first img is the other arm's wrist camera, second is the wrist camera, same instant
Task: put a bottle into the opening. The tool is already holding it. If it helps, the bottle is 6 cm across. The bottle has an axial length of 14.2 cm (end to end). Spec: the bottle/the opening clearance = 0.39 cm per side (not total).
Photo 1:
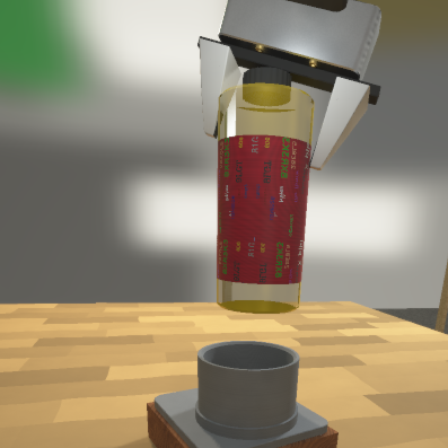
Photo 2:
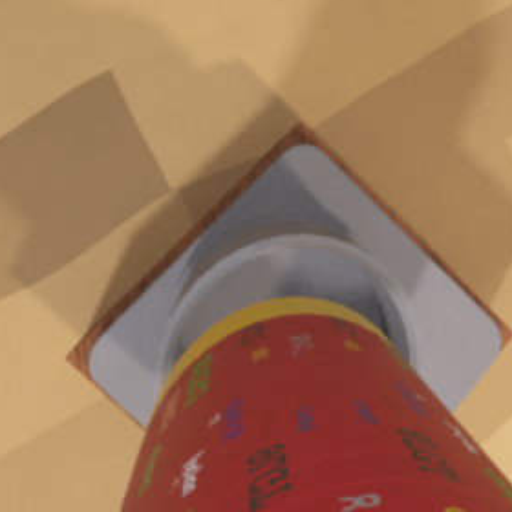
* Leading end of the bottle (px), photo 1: (257, 306)
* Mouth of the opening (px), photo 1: (248, 353)
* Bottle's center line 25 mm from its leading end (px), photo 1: (259, 271)
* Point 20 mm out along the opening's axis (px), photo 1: (249, 327)
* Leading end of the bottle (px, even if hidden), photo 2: (287, 431)
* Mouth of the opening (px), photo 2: (295, 372)
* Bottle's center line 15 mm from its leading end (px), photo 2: (292, 460)
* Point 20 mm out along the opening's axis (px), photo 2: (302, 396)
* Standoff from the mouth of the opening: 36.1 mm
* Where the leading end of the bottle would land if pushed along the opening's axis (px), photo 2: (277, 380)
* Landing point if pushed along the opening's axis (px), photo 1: (255, 353)
